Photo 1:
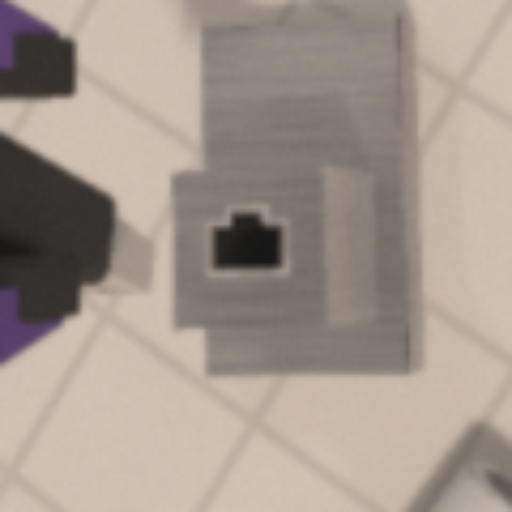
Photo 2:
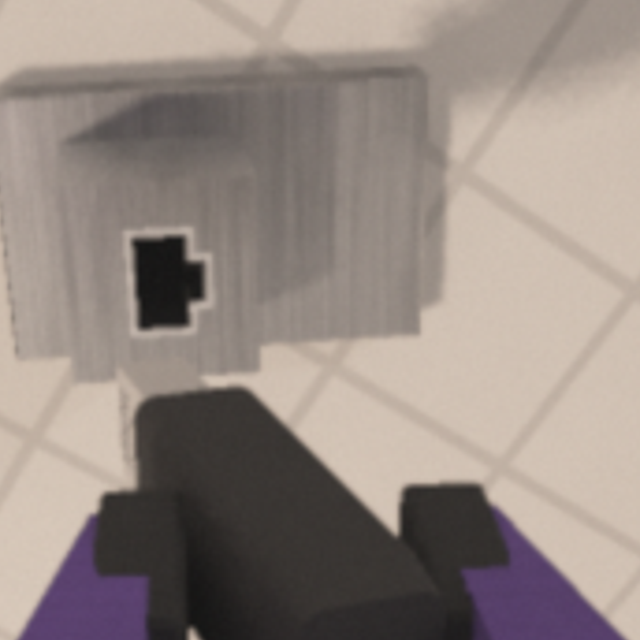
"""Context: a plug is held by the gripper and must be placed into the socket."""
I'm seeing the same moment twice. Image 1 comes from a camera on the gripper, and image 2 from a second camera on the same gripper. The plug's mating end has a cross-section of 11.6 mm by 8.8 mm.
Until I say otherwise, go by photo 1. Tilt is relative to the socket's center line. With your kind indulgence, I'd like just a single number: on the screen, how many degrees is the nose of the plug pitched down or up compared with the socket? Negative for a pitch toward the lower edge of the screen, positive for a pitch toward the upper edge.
-13.1°

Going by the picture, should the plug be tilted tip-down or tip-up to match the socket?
tip-up
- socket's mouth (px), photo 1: (247, 247)
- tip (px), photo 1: (113, 268)
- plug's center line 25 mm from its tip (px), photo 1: (12, 220)
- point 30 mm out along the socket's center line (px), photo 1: (165, 246)
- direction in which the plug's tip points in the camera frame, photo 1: [0.27, 0.31, 0.91]
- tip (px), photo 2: (151, 415)
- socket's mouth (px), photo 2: (161, 283)
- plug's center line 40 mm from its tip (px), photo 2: (291, 593)
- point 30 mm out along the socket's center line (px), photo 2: (173, 362)
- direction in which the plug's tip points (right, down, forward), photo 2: [-0.31, -0.47, 0.82]
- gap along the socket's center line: 45.5 mm
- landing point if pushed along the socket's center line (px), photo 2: (138, 284)
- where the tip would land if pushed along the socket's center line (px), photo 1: (247, 267)
